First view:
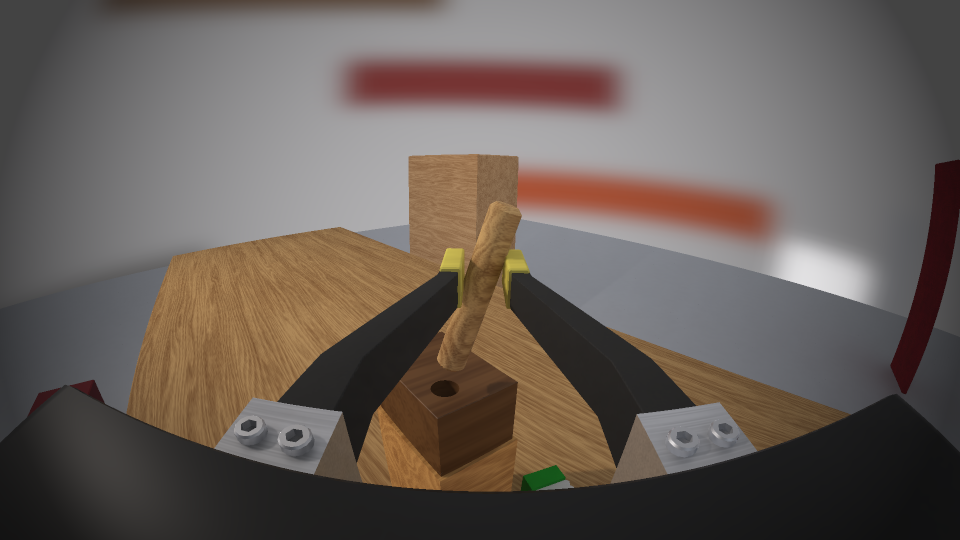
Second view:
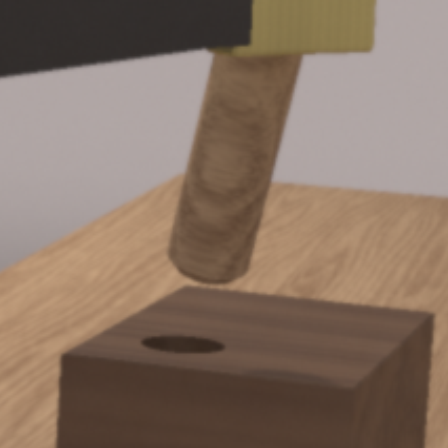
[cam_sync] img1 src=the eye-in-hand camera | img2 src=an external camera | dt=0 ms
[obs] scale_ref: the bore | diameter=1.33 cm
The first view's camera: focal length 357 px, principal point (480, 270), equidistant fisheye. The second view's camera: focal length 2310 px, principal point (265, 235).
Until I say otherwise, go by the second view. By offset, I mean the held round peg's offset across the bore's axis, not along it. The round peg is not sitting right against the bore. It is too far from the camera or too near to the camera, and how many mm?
Too near to the camera, by 1 mm.
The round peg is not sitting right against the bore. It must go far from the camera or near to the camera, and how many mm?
Far from the camera, by 1 mm.
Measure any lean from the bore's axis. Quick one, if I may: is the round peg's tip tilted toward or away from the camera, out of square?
Away
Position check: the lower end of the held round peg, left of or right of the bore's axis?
right
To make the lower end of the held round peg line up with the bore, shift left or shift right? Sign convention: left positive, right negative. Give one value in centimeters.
0.3
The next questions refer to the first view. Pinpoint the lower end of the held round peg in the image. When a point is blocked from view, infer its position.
(449, 365)
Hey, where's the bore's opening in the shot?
(444, 388)
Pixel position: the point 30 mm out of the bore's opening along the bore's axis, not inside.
(443, 331)
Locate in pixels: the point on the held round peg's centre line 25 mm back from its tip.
(466, 318)
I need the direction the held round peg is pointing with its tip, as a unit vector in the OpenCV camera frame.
[-0.32, 0.90, 0.30]
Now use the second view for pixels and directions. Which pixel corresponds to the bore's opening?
(183, 344)
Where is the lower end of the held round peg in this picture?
(204, 271)
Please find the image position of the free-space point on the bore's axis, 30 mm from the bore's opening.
(194, 153)
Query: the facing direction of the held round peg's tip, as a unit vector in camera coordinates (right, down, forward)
[-0.23, 0.89, 0.39]
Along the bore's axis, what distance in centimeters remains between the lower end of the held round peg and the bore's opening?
1.2 cm
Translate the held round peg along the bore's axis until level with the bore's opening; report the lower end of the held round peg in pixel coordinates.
(199, 346)
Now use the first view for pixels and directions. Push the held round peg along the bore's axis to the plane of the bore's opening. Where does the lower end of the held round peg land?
(450, 386)
